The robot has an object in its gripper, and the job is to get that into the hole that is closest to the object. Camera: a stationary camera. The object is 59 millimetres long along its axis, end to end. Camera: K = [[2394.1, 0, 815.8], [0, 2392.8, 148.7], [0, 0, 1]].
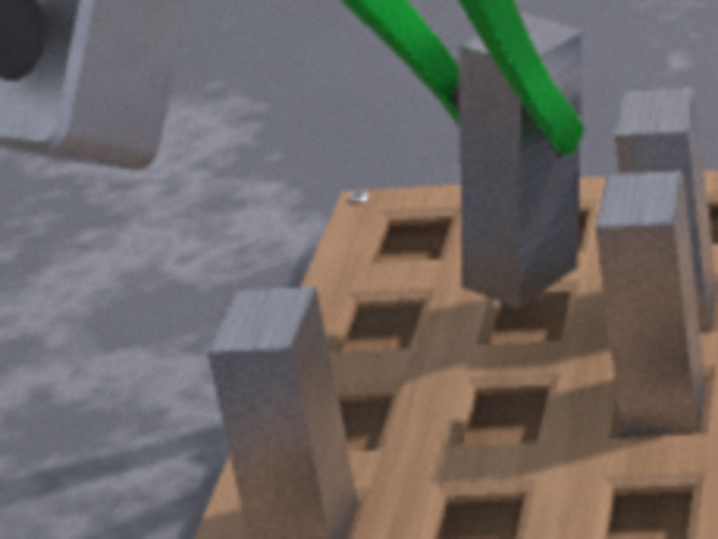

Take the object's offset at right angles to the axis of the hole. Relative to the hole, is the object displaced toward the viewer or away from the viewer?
Toward the viewer

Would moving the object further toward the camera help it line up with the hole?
No

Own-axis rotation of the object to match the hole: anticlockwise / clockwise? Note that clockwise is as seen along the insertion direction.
Anticlockwise

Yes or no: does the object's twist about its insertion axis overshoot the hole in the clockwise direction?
Yes

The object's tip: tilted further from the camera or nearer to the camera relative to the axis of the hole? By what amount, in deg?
Further, 2°

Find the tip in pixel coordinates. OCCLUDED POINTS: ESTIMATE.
x=520, y=278

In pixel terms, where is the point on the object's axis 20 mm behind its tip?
x=520, y=200

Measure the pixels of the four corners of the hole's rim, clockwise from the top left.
x=500, y=288, x=570, y=284, x=559, y=336, x=485, y=340

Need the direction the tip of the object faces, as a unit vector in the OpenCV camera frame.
[-0.06, 0.89, 0.45]

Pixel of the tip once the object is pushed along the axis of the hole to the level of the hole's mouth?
x=526, y=319
